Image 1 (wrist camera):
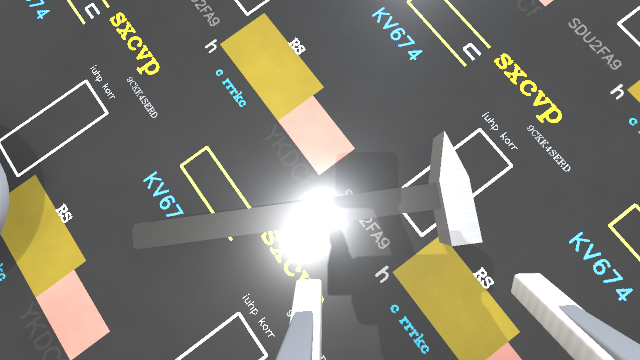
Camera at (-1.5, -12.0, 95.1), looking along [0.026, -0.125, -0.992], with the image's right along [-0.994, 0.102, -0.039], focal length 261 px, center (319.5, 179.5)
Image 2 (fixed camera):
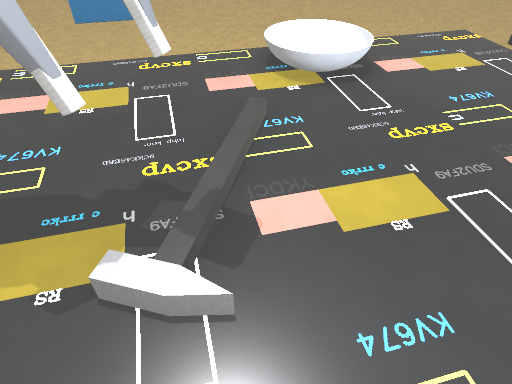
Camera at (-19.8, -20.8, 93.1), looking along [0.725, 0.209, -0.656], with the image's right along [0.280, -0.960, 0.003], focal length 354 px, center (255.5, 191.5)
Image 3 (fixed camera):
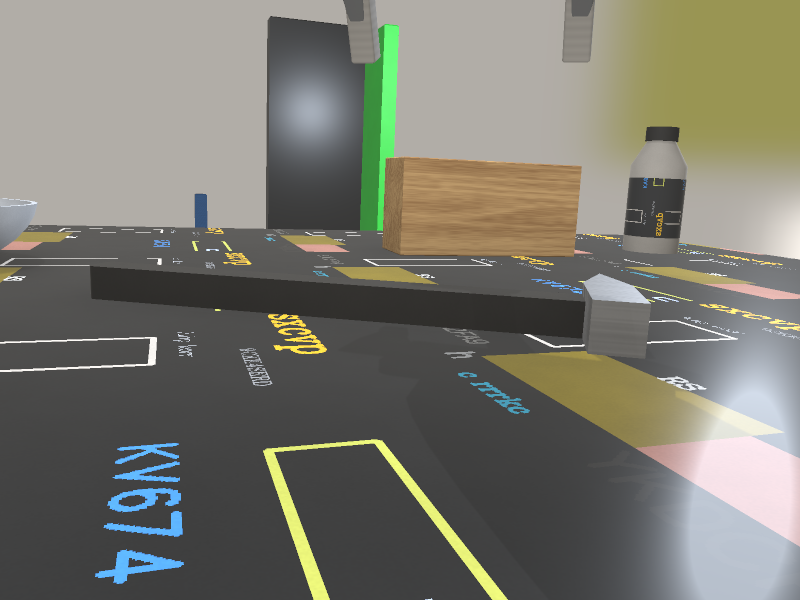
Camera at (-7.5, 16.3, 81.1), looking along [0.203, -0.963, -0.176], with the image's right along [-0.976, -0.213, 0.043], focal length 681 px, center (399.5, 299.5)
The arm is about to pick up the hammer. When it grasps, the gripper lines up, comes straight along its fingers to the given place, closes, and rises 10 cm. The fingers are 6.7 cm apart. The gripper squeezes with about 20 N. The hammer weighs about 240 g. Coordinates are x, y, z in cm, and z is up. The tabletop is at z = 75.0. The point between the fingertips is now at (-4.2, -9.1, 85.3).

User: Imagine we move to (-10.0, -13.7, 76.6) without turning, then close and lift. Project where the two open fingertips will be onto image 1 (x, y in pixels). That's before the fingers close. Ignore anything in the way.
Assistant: (399, 176) and (495, 172)

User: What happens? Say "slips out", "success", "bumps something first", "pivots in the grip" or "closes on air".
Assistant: success
